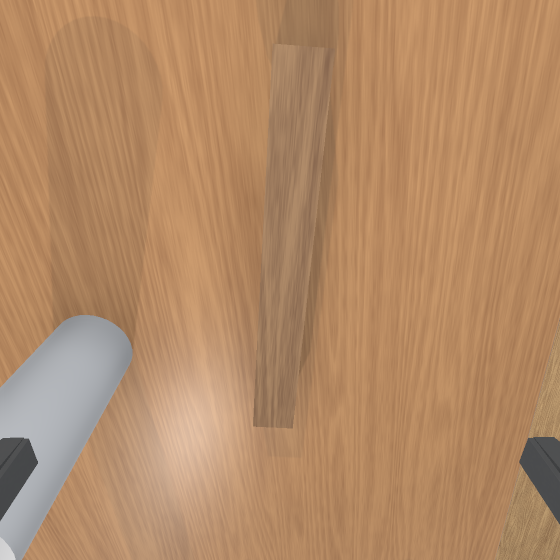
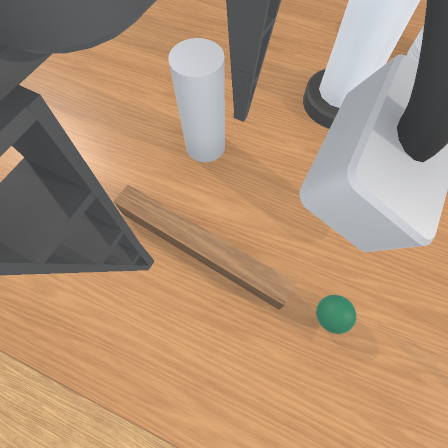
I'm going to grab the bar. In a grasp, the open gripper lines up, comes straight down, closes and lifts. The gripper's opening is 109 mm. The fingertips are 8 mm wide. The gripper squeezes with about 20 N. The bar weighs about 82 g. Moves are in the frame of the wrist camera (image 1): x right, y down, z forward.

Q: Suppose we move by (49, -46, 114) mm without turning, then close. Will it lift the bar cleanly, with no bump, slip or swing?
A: No

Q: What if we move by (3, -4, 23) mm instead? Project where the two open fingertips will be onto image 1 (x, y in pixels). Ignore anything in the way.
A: (95, 400) and (481, 399)

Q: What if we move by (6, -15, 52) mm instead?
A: (143, 345) and (448, 344)
